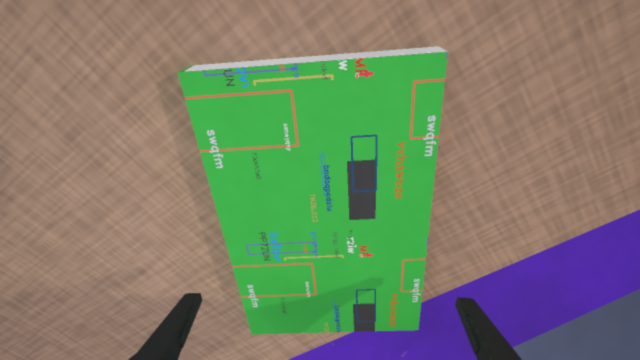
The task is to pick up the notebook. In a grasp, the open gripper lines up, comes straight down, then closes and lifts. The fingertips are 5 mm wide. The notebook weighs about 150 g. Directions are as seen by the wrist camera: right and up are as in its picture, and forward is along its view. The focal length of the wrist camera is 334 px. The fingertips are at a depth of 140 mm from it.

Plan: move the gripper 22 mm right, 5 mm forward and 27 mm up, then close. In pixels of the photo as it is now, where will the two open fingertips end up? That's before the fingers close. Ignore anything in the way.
[256, 230] and [502, 233]

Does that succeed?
No.

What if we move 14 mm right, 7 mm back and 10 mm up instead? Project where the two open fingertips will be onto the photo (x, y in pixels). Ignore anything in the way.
[229, 278] and [497, 282]

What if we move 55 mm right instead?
[332, 296] and [588, 300]
